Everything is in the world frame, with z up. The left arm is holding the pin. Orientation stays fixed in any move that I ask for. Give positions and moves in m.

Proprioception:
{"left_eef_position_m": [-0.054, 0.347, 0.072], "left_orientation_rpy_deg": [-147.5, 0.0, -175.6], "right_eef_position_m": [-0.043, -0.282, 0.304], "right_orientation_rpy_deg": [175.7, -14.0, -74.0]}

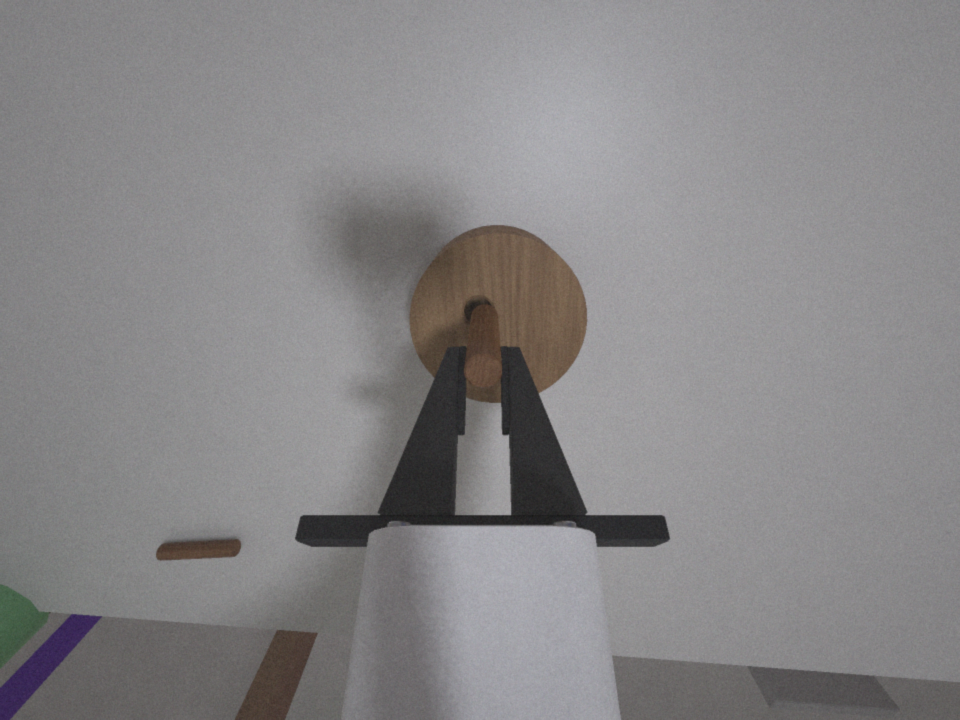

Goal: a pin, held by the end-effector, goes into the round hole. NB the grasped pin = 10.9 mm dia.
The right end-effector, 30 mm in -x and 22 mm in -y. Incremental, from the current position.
[-0.030, -0.022, 0.000]
